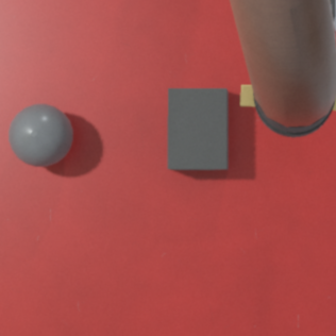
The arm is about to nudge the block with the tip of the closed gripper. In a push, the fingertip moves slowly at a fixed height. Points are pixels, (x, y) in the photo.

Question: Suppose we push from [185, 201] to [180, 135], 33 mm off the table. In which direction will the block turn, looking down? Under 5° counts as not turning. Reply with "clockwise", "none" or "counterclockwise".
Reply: clockwise
